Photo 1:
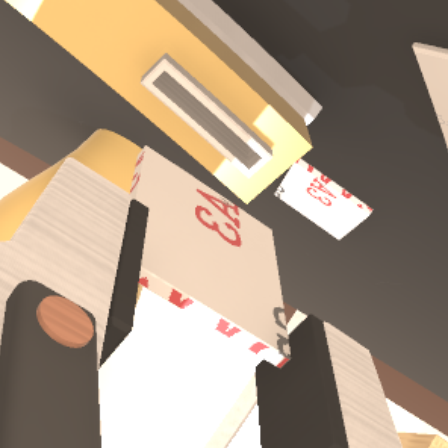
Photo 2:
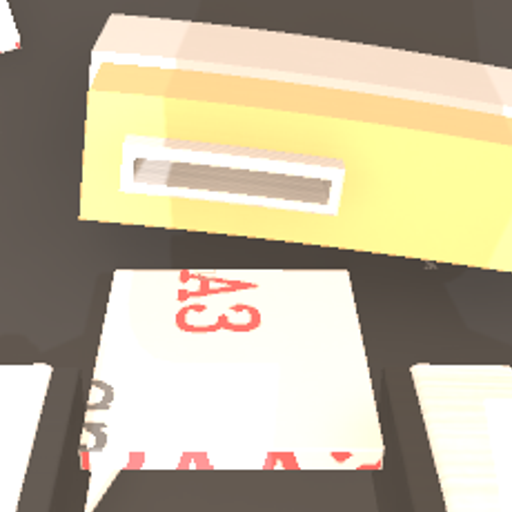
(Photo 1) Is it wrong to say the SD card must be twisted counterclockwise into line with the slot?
Yes
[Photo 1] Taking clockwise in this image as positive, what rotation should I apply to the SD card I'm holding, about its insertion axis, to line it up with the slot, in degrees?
+7°
